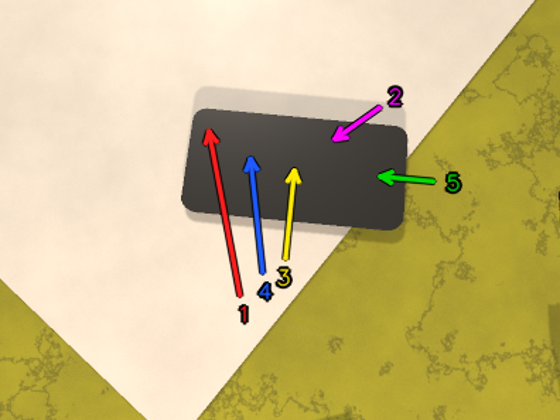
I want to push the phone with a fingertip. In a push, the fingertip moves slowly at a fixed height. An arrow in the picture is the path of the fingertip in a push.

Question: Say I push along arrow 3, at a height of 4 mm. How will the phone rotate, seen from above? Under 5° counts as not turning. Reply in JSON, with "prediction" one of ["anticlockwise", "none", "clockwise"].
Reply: {"prediction": "none"}
